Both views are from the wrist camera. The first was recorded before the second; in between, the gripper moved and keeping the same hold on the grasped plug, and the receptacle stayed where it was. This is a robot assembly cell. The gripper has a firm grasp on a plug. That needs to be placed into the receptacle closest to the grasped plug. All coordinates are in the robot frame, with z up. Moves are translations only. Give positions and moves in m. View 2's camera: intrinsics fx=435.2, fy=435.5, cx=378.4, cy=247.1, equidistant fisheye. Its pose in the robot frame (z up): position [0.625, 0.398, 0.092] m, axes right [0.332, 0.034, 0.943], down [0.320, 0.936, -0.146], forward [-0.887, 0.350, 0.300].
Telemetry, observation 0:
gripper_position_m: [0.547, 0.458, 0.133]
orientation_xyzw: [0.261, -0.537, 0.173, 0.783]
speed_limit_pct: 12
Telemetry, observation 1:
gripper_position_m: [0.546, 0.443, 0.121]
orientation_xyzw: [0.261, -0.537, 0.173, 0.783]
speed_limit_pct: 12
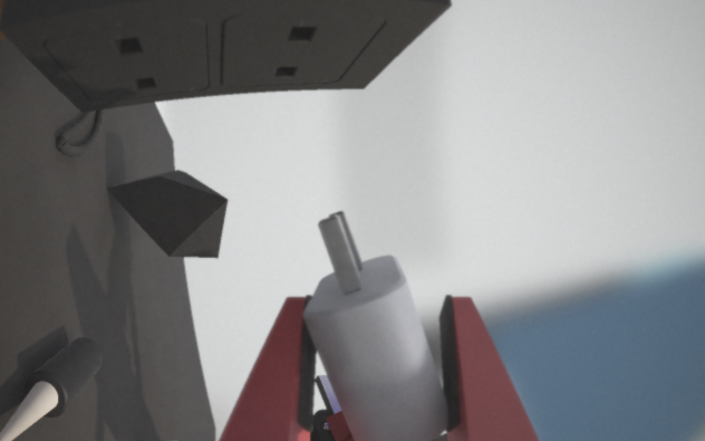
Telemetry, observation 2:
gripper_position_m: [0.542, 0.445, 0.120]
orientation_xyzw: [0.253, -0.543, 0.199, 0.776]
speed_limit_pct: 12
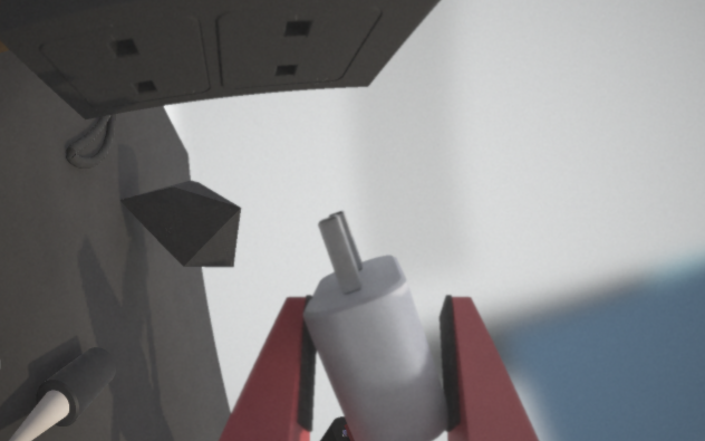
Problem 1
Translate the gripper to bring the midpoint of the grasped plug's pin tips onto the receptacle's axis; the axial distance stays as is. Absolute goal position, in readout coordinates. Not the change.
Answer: [0.546, 0.444, 0.114]
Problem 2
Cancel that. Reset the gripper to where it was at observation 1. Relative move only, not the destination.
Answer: [0.004, -0.002, 0.001]
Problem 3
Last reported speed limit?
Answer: 12%
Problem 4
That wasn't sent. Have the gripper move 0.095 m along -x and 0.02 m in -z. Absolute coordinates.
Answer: [0.447, 0.445, 0.100]
